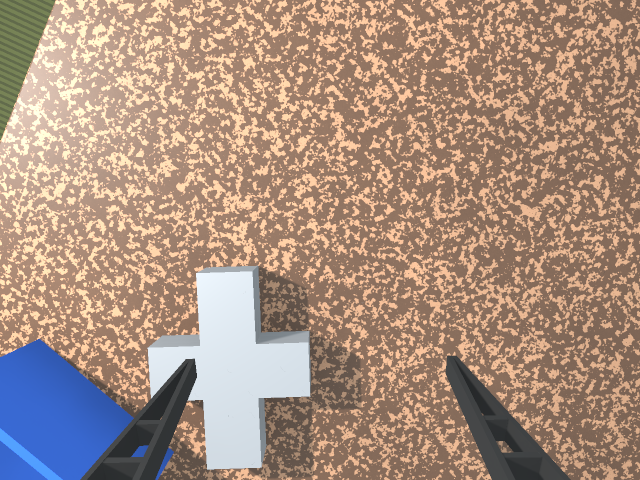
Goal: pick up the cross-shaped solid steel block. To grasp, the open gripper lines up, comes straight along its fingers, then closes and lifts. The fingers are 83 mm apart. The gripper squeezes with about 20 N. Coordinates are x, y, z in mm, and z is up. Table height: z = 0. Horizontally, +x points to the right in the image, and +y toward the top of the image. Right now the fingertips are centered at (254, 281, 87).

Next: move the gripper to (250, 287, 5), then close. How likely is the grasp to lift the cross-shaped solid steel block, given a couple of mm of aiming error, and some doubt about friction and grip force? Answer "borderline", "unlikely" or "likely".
unlikely

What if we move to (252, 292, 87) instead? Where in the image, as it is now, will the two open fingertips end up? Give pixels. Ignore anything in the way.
(187, 335) and (439, 332)

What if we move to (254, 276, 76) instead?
(205, 369) and (436, 366)

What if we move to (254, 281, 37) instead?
(227, 326) and (413, 323)

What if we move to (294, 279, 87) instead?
(317, 371) and (567, 368)

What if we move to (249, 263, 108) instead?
(159, 455) and (448, 451)

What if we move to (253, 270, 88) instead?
(192, 401) and (443, 398)

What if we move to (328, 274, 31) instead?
(391, 336) and (571, 333)

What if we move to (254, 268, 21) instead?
(235, 343) and (406, 341)
